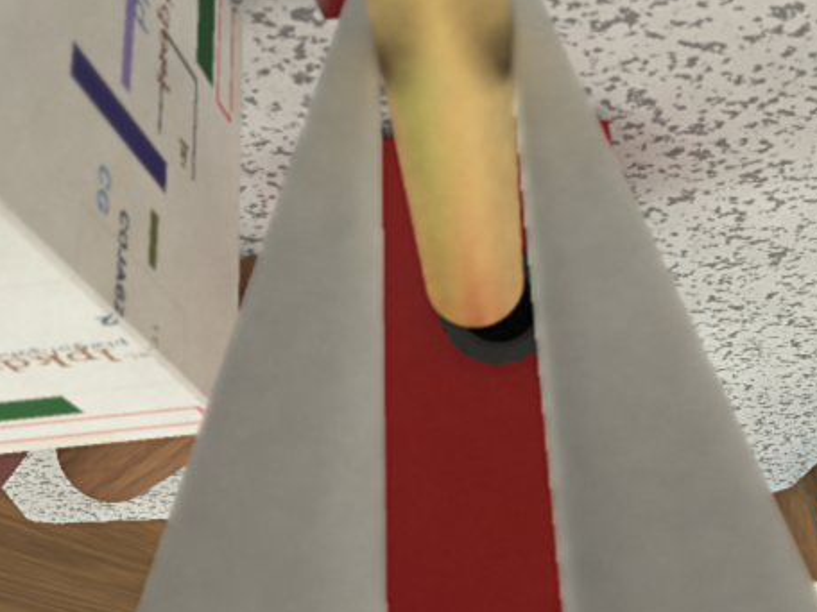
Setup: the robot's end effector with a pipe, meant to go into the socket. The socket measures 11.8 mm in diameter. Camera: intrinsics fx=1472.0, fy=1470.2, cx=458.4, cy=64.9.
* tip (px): (474, 280)
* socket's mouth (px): (498, 302)
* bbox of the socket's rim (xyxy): [458, 265, 537, 340]
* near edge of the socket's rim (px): (503, 339)
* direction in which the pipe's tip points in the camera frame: [0.06, 0.49, 0.87]
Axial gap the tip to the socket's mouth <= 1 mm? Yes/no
no
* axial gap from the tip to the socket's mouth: 44.0 mm
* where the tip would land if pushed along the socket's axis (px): (491, 389)
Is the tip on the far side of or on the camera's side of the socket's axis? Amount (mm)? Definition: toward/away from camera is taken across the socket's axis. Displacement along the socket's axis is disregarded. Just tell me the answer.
13.2 mm to the camera's side
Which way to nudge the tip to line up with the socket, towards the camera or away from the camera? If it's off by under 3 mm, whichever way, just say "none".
away
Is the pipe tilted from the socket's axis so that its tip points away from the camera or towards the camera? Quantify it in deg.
0.1° towards
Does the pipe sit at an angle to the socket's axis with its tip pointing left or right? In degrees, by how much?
0.5° left
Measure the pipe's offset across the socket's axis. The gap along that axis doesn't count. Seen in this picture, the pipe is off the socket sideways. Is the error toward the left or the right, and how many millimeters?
Toward the left, 2.7 mm
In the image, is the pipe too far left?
Yes
